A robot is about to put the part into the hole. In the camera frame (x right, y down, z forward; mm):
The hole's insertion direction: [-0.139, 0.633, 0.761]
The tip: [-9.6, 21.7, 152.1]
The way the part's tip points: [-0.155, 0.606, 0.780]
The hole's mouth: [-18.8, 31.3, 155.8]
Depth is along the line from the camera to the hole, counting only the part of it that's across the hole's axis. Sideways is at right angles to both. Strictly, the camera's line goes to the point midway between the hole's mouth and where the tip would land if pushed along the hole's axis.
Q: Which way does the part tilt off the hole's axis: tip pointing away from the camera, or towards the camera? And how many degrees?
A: 2° away

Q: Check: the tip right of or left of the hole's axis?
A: right

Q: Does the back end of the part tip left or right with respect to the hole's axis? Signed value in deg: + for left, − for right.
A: -1

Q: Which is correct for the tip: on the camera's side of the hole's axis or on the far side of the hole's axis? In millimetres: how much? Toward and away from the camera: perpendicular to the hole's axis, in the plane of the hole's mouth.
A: 5 mm to the far side
